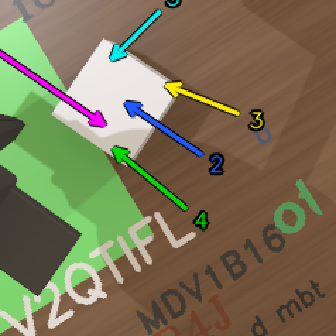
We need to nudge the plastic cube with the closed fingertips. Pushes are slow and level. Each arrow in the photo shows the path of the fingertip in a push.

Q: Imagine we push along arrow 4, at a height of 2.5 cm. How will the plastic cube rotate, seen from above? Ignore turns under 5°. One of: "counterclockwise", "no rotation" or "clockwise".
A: clockwise
